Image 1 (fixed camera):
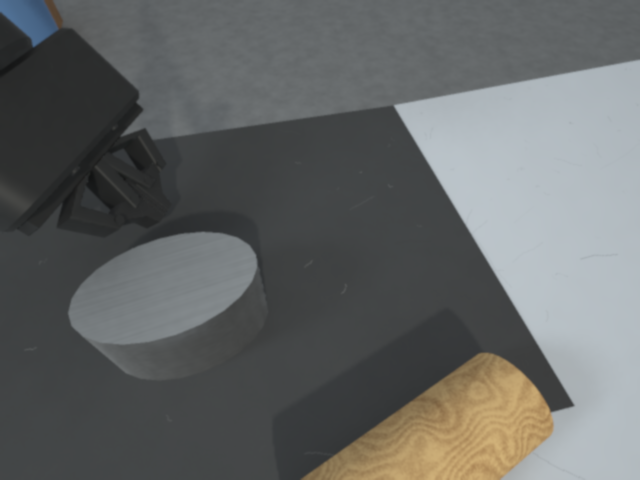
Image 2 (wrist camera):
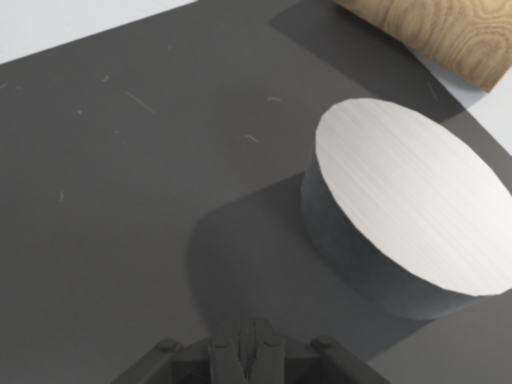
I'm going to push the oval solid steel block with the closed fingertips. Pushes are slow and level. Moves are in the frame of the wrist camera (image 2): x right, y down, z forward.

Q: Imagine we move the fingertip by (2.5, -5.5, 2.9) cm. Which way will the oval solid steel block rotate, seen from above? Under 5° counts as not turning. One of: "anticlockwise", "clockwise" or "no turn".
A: clockwise

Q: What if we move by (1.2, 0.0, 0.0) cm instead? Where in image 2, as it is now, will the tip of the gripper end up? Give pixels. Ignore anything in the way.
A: (283, 340)

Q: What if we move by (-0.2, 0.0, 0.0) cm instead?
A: (239, 340)

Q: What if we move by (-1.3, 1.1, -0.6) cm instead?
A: (205, 382)
